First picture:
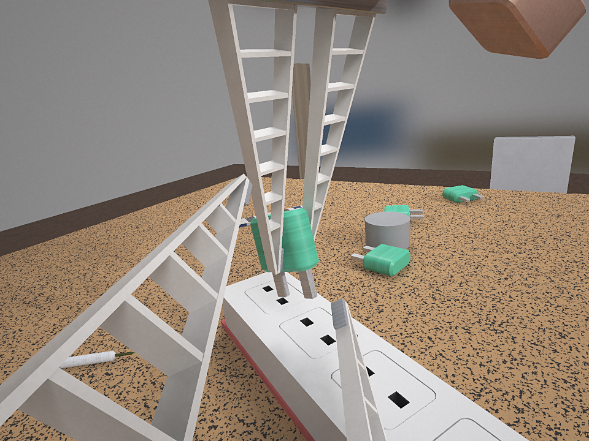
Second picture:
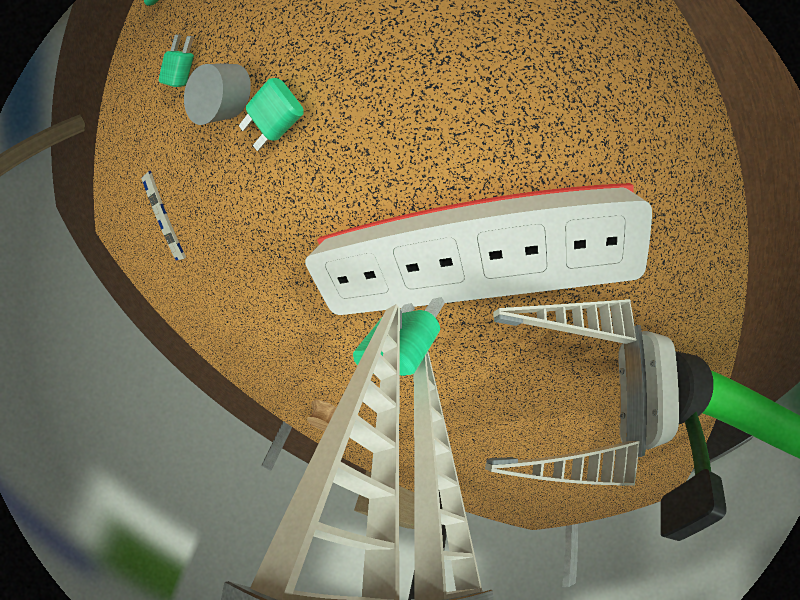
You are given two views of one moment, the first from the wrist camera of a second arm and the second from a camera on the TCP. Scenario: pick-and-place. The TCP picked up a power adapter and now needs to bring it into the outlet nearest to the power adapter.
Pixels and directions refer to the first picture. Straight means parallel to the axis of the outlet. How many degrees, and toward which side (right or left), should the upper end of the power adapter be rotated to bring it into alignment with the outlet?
8° to the right
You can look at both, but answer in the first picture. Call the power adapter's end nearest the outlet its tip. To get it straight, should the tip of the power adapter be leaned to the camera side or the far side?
Lean it 15° to the far side.
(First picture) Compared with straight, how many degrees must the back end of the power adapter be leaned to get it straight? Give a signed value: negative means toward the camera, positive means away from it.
-15°
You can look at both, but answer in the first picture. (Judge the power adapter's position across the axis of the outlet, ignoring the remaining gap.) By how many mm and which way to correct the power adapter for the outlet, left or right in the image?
9.5 mm right
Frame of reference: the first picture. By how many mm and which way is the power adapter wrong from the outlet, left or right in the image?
9.5 mm left
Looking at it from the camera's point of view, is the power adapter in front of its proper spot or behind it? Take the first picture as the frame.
front
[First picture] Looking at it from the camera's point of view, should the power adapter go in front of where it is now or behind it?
behind
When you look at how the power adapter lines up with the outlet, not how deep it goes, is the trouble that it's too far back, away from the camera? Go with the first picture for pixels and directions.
No
